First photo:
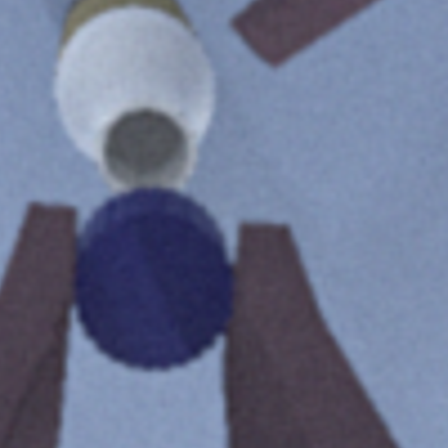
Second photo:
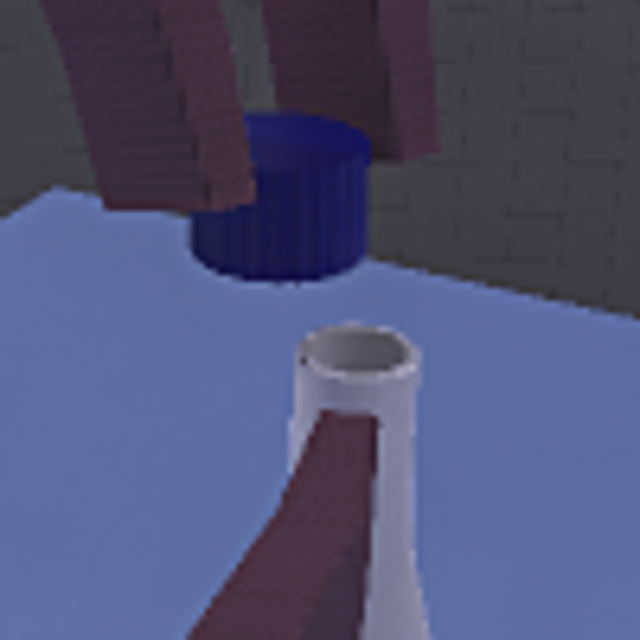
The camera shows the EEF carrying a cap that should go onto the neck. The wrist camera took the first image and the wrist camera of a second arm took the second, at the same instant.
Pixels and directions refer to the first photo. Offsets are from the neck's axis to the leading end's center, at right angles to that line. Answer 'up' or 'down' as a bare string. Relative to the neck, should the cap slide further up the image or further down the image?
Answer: up
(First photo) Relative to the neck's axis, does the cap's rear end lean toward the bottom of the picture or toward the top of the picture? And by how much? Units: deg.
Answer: 2° down
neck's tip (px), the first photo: (145, 150)
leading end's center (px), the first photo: (151, 261)
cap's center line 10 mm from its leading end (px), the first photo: (153, 288)
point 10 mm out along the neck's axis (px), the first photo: (148, 167)
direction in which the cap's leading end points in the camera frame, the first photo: [0.03, -0.07, 1.00]
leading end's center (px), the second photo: (277, 249)
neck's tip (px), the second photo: (357, 350)
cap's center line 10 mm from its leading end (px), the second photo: (280, 153)
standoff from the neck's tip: 6.8 mm
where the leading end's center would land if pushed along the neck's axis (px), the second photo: (275, 312)
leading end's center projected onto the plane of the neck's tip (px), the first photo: (149, 247)
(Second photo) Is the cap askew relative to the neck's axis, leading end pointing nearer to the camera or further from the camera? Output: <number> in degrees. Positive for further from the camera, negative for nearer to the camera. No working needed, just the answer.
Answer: -2
